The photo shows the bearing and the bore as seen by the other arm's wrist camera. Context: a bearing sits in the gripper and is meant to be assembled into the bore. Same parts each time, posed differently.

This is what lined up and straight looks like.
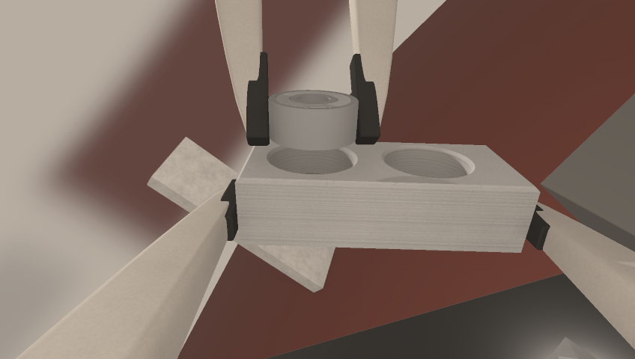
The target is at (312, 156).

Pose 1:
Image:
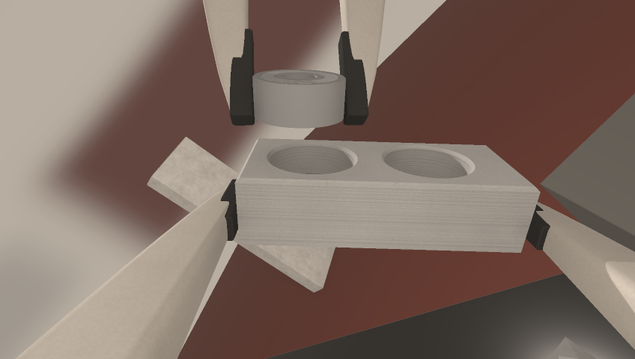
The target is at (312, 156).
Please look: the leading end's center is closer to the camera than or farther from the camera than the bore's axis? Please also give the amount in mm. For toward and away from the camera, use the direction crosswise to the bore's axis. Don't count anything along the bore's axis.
closer, 0.6 mm
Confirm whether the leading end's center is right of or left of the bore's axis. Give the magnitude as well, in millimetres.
left, 5.1 mm
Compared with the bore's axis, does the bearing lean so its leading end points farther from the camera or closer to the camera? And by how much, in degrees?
0°
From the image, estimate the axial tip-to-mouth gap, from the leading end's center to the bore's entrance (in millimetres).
16.1 mm

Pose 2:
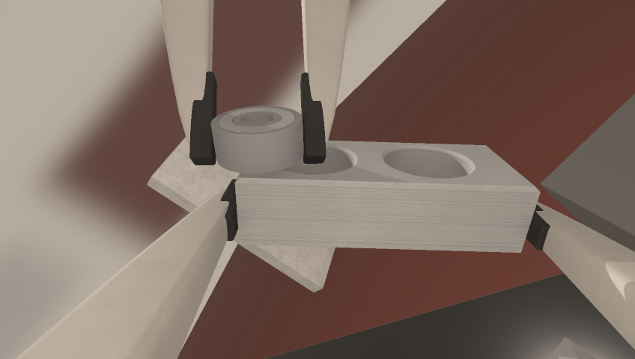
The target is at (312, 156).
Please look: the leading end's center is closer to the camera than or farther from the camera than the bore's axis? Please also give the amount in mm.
closer, 1.4 mm
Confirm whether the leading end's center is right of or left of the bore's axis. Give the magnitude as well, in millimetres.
left, 19.6 mm
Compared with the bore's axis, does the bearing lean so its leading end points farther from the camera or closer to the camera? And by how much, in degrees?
farther, 3°
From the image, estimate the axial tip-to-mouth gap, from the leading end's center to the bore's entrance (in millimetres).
1.3 mm
